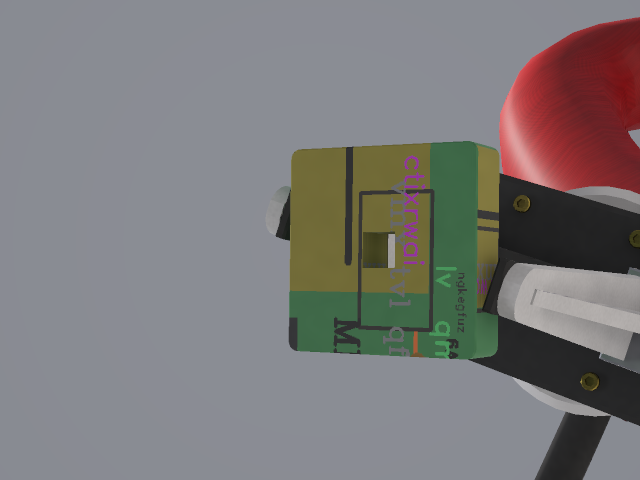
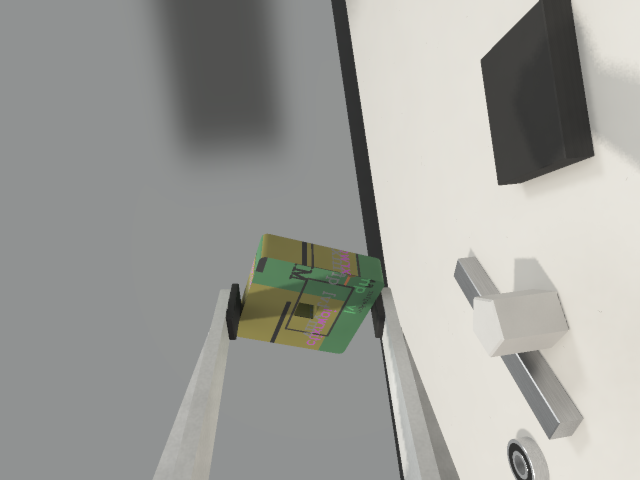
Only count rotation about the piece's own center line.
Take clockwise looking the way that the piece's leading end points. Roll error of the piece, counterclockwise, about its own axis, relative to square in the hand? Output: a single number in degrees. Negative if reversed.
-17

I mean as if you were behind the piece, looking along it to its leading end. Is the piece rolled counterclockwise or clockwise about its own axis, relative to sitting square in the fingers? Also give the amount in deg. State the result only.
Clockwise, 17 degrees

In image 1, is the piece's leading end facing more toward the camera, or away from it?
Toward
